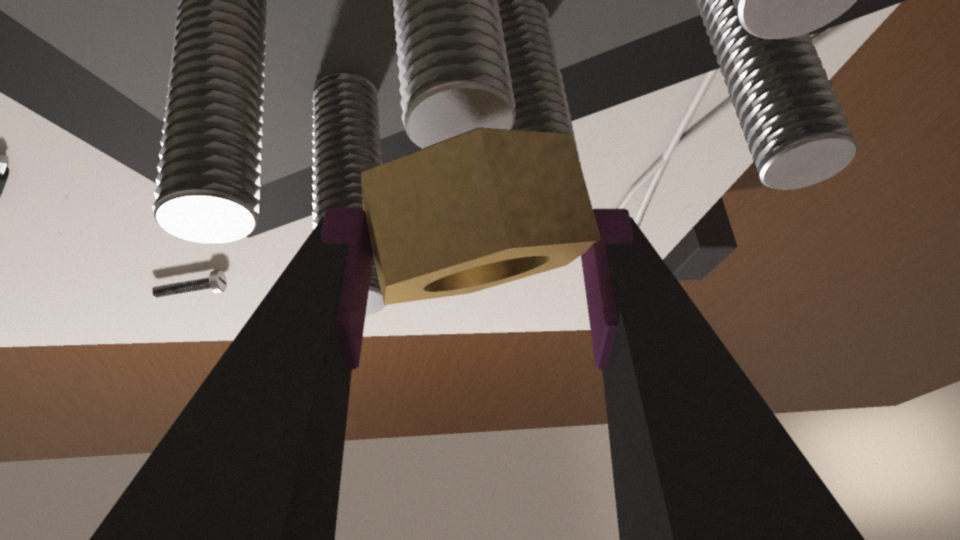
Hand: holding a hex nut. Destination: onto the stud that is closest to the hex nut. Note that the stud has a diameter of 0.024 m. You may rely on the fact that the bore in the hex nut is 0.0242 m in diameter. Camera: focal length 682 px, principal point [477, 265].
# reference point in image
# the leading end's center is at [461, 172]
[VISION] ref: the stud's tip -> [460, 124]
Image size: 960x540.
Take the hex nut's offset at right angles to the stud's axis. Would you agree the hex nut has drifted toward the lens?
Yes
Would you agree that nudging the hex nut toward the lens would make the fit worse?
Yes
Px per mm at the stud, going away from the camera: 3.1
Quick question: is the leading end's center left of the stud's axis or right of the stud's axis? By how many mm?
1 mm left
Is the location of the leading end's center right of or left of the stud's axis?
Left
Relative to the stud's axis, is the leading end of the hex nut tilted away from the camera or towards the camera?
Towards
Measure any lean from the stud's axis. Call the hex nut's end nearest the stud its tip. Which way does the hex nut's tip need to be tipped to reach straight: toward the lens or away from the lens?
Away from the lens, by 17°.
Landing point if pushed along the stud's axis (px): [454, 111]
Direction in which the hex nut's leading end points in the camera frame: [-0.23, -0.96, 0.16]
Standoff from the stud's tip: 15 mm
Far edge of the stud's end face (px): [464, 155]
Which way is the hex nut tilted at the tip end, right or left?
Left
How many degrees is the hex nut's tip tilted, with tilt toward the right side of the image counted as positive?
-7°
